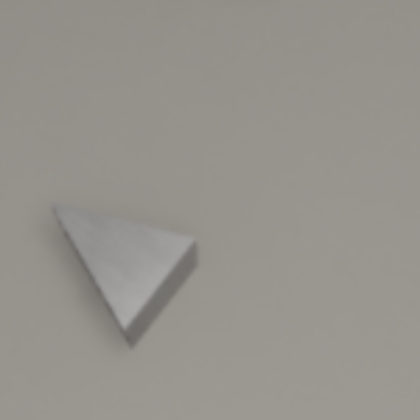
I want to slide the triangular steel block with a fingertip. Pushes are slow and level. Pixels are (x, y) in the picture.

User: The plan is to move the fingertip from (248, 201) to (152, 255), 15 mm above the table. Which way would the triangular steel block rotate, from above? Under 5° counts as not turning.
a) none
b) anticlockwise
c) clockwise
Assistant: c
